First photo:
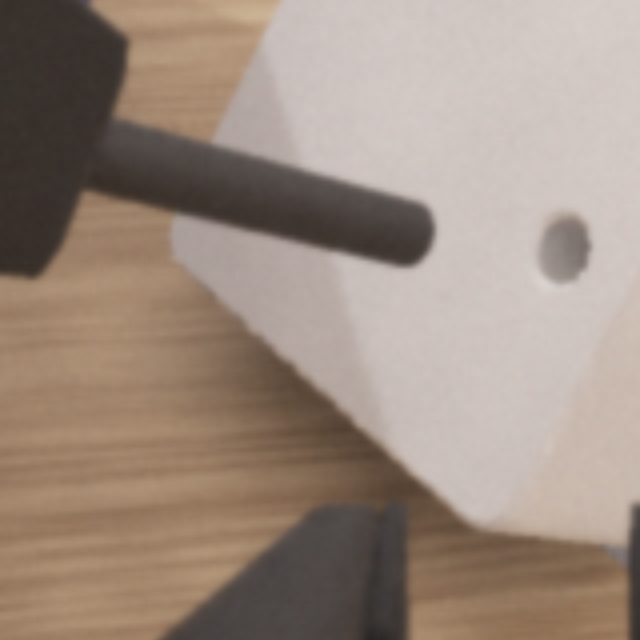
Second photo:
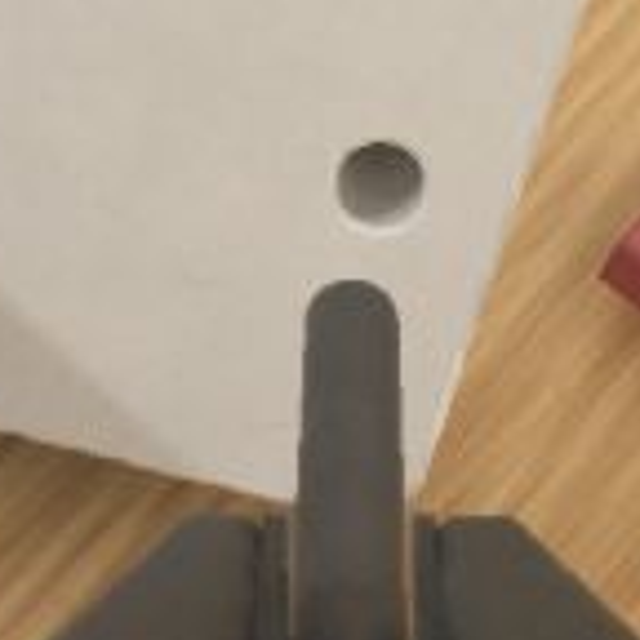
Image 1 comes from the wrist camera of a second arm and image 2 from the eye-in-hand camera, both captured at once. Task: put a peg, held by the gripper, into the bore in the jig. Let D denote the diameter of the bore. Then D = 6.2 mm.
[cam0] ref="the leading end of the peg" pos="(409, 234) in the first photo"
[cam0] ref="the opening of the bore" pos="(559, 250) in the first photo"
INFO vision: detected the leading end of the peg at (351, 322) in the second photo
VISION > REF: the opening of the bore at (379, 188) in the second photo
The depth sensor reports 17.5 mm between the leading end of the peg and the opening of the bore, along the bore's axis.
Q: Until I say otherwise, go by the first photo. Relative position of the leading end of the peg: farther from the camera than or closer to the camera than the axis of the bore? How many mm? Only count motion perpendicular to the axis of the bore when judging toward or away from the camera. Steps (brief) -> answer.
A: The first photo: tip at (409, 234), bore at (559, 250)
The second photo: tip at (351, 322), bore at (379, 188)
Let g be the gap along the axis, d the offset away from the first photo's camera, and s the offset downward in the first photo
s ≈ 2.1 mm
In the first photo it looks 12.6 mm out along the axis: 0.64 g + 0.77 d - 0.01 s = 12.6
In the second photo it looks -1.9 mm across the axis (right is positive): -1.0 d = -1.9
Solving: g = 17.4 mm, d = 1.9 mm
=> Farther, 1.9 mm

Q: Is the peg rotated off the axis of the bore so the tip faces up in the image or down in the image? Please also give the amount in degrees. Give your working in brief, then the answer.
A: Tip at (409, 234)
30 mm back along its center line: (143, 165)
If it were straight, that would be at (143, 165)
The difference has a component of 0.0 px up in the image
At about 13.35 px/mm, that's 0.0 / 13.35 = 0.0 mm
Its back end leans asin(0.0 / 30) = 0° that way
=> 0°
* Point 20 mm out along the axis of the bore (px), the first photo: (412, 209)
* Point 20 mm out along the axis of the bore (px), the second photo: (382, 307)
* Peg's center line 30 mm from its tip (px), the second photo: (350, 559)
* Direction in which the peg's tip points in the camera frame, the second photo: [0.00, -0.41, 0.91]
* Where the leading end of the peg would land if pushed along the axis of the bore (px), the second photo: (352, 216)
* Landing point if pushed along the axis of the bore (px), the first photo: (537, 268)

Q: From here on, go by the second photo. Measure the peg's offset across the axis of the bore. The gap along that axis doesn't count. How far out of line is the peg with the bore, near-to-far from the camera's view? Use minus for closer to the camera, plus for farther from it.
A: +2.1 mm

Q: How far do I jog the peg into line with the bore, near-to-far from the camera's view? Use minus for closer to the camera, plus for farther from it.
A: -2.1 mm

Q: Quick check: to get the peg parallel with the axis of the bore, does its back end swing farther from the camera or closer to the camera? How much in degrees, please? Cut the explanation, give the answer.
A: 0°
